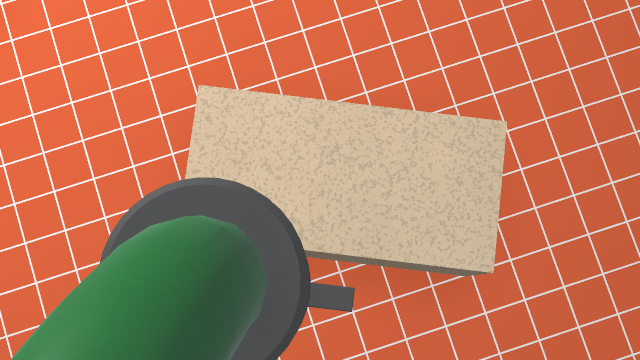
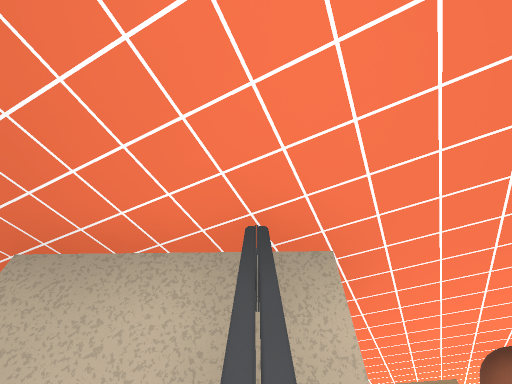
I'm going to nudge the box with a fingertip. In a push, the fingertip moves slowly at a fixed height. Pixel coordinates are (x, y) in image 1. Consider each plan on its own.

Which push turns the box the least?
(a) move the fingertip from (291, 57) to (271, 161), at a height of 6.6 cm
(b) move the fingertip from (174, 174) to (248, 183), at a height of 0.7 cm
(b)

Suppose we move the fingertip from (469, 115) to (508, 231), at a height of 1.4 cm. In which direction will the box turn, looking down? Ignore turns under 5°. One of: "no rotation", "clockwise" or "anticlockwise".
clockwise

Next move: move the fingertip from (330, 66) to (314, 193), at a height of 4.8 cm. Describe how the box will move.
It slides, and turns counterclockwise by about 15° (seen from above).

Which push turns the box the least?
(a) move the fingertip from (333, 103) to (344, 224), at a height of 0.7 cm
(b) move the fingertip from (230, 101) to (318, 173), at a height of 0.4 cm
(a)

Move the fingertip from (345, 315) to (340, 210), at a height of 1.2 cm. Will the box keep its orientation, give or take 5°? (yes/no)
yes

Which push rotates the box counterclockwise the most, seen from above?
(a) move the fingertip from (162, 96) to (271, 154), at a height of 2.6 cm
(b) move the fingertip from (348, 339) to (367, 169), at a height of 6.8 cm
(b)

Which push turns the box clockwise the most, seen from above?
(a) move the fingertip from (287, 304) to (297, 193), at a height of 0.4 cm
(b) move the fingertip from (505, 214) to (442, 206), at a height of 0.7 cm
(a)
